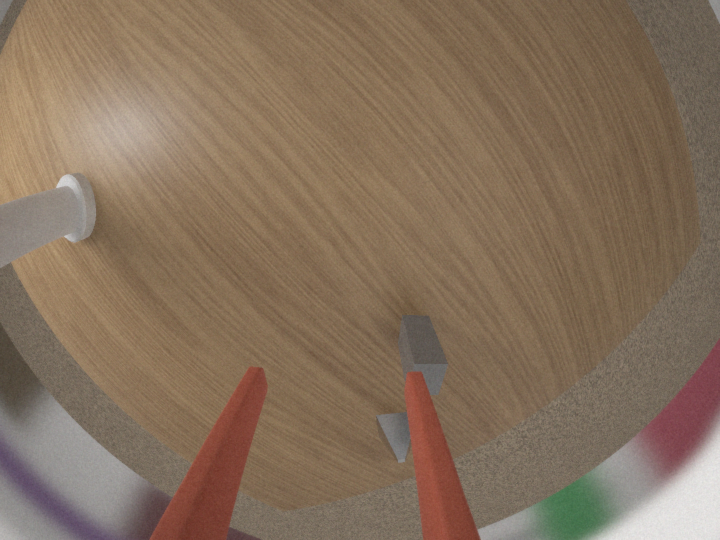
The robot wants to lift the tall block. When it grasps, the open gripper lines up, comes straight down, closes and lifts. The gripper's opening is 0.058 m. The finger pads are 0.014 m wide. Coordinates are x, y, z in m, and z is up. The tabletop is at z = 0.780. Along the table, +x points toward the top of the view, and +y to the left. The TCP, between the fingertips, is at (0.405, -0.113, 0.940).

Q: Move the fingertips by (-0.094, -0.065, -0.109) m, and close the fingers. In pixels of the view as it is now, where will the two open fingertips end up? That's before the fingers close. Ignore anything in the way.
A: (388, 371) and (449, 369)

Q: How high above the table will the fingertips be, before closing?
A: 0.050 m

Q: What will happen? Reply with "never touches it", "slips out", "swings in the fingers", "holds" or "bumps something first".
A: holds

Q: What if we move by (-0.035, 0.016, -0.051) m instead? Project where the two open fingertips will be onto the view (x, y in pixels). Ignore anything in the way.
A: (274, 361) and (364, 365)

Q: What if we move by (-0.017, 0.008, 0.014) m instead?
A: (248, 425) and (385, 434)

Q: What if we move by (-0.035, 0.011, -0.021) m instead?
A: (269, 396) and (374, 401)

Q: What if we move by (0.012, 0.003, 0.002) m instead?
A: (251, 358) and (401, 363)

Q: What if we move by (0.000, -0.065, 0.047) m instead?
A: (445, 481) and (589, 443)

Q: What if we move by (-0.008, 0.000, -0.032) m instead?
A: (284, 348) and (396, 351)

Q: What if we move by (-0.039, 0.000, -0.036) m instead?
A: (294, 384) and (391, 386)

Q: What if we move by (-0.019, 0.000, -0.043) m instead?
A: (292, 351) and (392, 353)
